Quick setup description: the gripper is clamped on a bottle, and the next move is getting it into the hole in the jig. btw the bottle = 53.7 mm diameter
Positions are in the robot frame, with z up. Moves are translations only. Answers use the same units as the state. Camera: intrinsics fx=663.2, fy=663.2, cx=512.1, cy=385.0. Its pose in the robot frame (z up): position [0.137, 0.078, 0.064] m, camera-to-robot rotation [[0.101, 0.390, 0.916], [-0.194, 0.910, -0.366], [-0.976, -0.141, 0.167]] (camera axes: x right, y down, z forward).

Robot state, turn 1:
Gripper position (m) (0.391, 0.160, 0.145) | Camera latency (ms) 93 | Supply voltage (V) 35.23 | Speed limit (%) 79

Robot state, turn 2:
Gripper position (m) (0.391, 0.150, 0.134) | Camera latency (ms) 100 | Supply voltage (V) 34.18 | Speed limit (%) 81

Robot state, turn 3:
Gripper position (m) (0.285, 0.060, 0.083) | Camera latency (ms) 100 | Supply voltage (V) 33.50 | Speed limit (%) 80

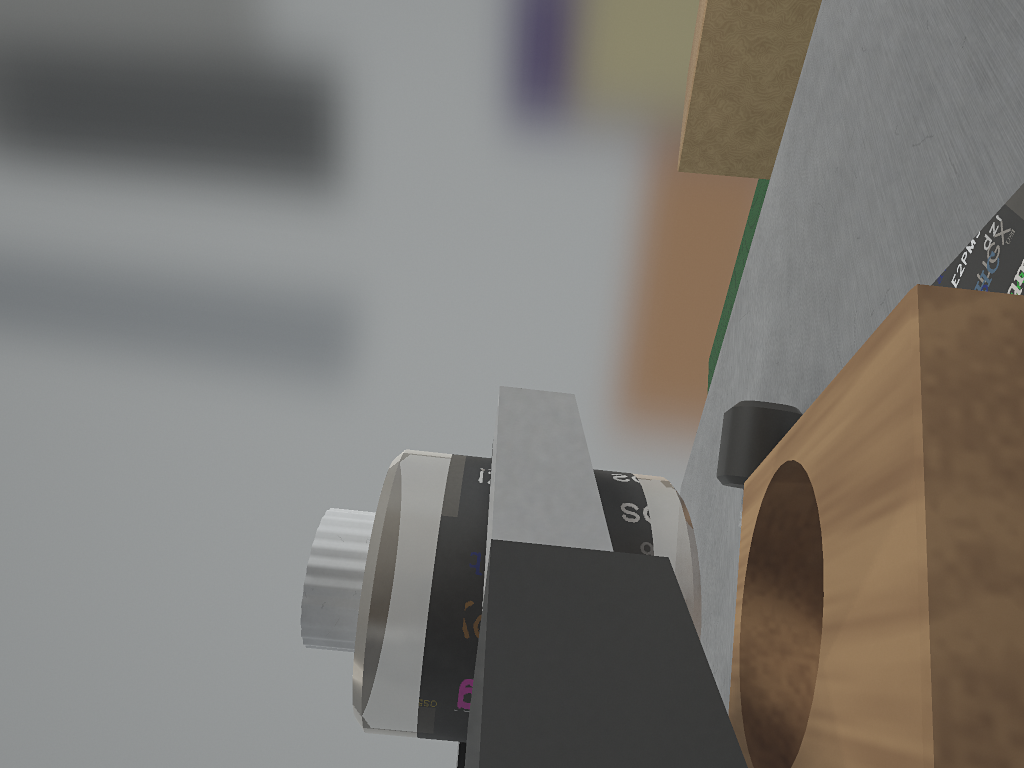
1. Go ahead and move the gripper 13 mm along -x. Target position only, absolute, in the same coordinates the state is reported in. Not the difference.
(0.272, 0.060, 0.083)
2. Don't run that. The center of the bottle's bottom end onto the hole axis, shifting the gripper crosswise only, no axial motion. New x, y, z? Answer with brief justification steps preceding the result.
Now at (0.285, 0.060, 0.083)
Move by (-0.003, -0.004, 0.000)
x: 0.285 - 0.003 = 0.282
y: 0.060 - 0.004 = 0.056
z: 0.083 + 0.000 = 0.083
So: (0.282, 0.056, 0.083)
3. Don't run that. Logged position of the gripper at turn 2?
(0.391, 0.150, 0.134)
